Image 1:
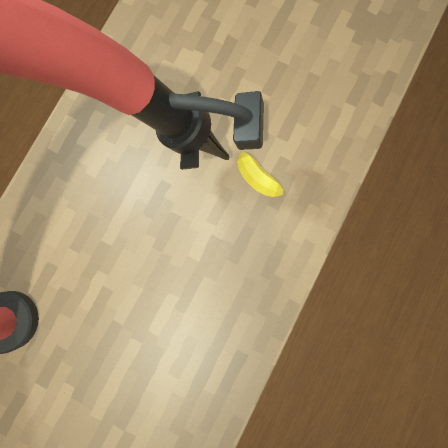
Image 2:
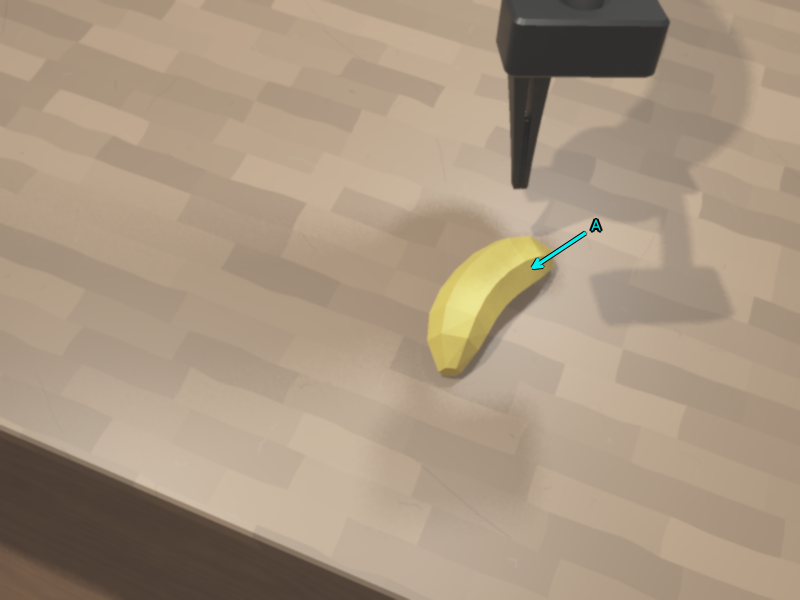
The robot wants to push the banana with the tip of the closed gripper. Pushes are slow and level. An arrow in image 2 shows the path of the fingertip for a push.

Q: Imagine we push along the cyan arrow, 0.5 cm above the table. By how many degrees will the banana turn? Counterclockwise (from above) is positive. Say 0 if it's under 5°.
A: 0
